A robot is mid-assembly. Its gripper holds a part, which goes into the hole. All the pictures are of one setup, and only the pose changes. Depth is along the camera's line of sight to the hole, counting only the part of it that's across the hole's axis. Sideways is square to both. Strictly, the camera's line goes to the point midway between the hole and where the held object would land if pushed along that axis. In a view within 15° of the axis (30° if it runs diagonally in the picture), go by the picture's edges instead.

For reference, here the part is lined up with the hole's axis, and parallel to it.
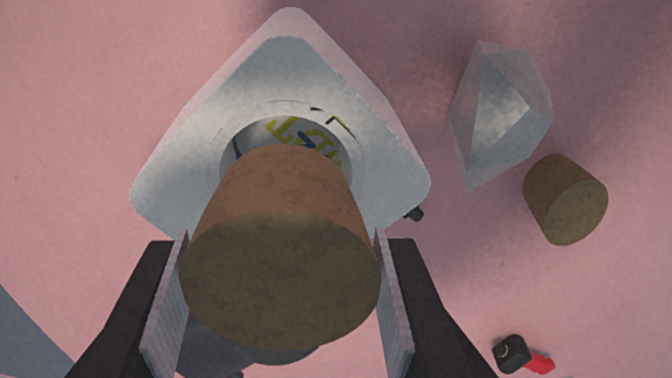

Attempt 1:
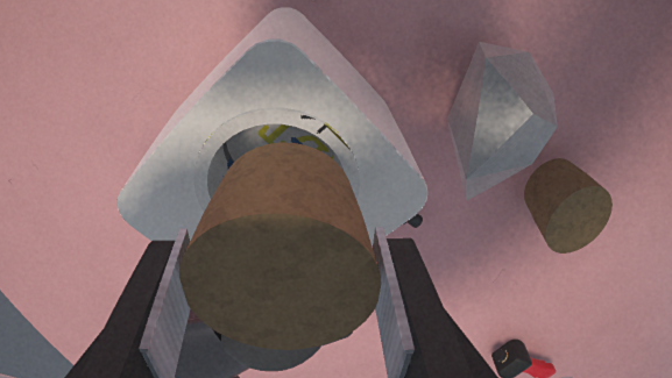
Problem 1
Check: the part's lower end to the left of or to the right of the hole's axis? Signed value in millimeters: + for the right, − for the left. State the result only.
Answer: 2.4

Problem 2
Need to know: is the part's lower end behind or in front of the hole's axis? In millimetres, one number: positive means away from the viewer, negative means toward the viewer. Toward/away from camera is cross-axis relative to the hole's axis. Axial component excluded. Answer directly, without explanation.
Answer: -0.7

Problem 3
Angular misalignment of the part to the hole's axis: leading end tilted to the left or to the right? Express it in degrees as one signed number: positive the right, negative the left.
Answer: 1

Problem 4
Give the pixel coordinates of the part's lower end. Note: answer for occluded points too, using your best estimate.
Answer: (286, 201)

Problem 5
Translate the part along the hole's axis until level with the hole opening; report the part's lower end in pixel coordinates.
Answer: (287, 186)

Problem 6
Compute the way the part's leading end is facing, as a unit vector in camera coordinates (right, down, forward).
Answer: [0.00, -0.56, 0.83]

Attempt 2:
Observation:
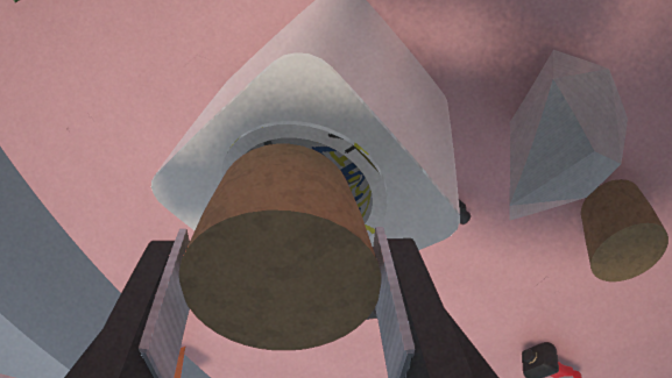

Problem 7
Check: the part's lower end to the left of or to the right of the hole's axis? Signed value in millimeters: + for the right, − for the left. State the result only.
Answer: -3.0

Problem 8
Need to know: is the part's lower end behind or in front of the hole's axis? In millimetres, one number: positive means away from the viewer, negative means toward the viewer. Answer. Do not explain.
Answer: -0.6

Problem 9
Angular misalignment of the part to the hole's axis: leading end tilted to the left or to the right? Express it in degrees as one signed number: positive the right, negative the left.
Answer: -10

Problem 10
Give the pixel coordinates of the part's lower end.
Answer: (284, 203)

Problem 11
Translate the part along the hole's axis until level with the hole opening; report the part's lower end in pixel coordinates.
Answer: (288, 190)

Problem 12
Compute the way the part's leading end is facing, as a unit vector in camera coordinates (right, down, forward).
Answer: [-0.03, -0.54, 0.84]

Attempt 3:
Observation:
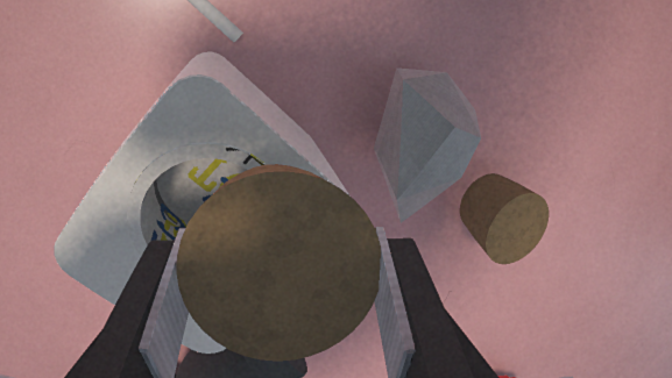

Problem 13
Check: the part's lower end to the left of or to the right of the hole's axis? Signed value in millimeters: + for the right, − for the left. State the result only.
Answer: 14.2

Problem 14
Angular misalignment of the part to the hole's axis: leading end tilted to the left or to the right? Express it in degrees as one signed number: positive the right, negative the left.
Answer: 4

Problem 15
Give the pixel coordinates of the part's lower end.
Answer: (274, 228)

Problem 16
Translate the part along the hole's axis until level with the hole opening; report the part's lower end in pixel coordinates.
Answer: (271, 218)

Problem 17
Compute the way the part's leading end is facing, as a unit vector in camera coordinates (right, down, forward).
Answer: [-0.13, -0.20, 0.97]

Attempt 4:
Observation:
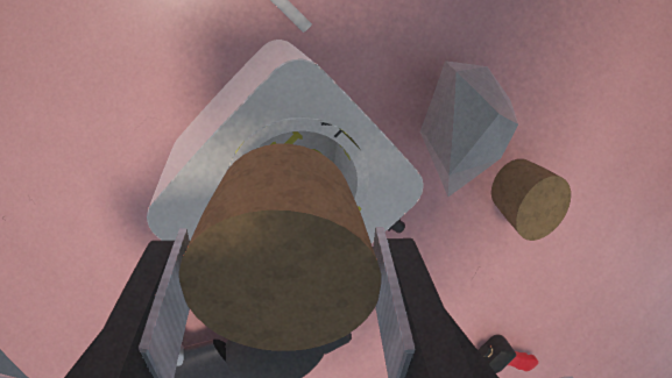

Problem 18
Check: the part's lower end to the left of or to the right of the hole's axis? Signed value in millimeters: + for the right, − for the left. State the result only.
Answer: -4.1

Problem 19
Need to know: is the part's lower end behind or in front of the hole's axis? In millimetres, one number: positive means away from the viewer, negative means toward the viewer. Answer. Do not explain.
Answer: -6.5

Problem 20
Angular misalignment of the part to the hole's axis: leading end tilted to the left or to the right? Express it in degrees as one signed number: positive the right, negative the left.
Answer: 9

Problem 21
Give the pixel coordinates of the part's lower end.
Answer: (284, 203)

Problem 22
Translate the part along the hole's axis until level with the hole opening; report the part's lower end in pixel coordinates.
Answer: (276, 170)

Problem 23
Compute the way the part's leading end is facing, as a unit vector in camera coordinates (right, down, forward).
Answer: [-0.03, -0.54, 0.84]

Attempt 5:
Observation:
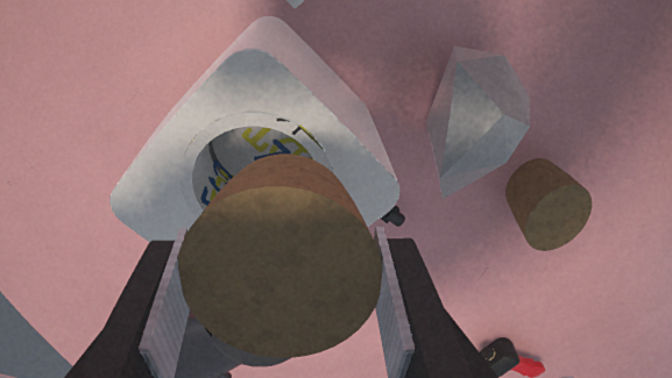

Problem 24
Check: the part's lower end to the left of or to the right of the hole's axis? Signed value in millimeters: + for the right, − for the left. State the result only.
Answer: 7.5

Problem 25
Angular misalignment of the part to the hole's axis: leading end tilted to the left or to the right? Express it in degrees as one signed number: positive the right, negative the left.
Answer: 2

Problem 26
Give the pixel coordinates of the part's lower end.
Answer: (286, 216)

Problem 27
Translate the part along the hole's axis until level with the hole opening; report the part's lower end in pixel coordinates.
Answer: (287, 186)

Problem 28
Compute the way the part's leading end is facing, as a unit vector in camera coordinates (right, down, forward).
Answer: [-0.01, -0.36, 0.93]

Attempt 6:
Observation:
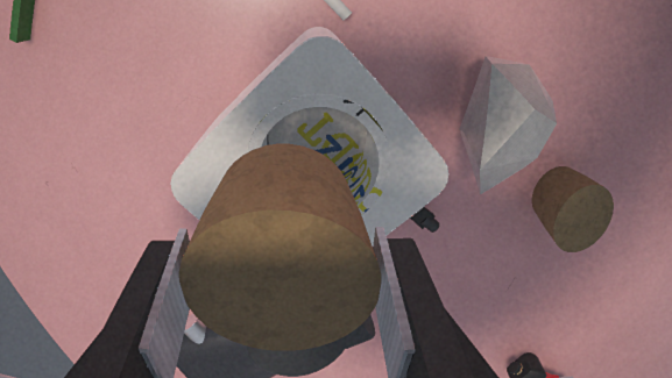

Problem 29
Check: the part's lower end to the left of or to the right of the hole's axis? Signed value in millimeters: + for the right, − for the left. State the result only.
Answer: -7.6

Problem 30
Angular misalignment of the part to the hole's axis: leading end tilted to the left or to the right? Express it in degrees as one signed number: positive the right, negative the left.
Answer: -2

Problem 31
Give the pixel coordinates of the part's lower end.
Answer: (284, 203)

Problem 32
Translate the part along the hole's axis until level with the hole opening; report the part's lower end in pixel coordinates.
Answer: (288, 165)

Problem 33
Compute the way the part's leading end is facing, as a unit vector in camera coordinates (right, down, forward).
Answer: [-0.03, -0.54, 0.84]

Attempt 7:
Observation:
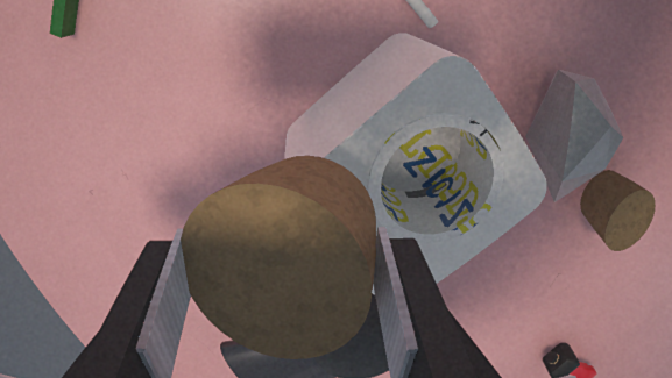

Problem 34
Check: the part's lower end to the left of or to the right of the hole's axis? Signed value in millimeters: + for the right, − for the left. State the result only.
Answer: -30.6

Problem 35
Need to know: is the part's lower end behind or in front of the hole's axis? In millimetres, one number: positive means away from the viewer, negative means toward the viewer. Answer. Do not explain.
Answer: -12.6

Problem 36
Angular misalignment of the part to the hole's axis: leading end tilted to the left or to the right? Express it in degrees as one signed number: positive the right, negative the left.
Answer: 12

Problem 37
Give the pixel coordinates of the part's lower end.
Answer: (310, 219)

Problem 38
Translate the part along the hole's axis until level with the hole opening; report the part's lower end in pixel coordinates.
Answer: (309, 185)

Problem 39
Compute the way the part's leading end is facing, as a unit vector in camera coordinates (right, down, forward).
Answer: [0.26, -0.33, 0.91]
